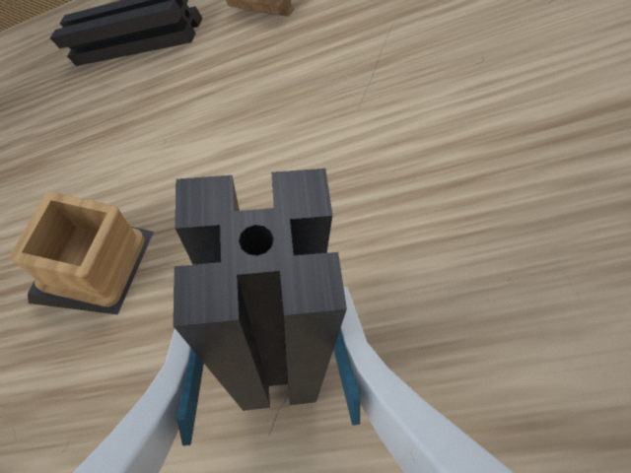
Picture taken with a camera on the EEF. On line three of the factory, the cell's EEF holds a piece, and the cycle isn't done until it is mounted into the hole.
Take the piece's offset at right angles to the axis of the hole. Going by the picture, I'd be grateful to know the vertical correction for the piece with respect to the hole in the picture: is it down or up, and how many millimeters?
Up, 45.5 mm
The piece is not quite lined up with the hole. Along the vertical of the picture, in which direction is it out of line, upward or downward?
Downward
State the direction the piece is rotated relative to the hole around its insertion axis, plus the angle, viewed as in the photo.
counterclockwise, 19°
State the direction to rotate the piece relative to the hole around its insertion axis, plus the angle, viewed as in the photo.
clockwise, 19°
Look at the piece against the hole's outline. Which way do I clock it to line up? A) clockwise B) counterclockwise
A
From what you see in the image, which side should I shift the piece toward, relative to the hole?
The left
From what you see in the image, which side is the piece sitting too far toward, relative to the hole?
The right
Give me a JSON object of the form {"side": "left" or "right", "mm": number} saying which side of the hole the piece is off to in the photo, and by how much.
{"side": "right", "mm": 72.1}
